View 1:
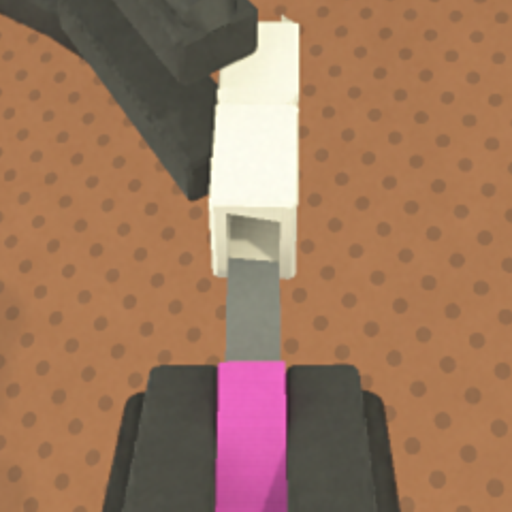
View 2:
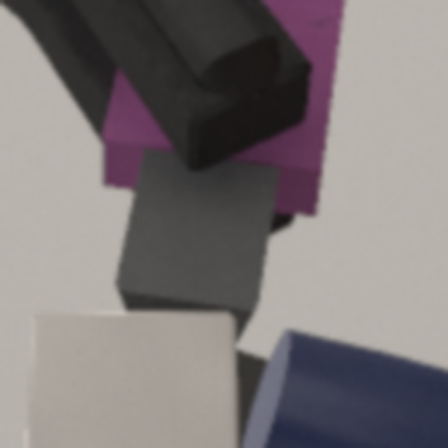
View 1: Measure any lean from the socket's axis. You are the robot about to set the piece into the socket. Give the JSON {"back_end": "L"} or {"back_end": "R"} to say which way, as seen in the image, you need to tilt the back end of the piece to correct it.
{"back_end": "L"}
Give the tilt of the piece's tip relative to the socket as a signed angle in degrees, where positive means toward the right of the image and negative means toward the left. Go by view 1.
-2°
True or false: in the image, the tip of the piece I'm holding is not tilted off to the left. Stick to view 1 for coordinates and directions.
False
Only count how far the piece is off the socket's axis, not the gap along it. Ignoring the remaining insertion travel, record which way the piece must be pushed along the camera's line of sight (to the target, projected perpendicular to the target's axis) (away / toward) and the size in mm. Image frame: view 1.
Toward, 3.0 mm
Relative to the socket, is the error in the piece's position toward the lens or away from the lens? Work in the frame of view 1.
Away from the lens
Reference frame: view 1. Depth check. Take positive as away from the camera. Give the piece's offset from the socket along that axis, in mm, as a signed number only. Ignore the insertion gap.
+3.0
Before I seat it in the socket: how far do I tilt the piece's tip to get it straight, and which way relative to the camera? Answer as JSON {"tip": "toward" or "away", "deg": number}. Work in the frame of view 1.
{"tip": "away", "deg": 9}
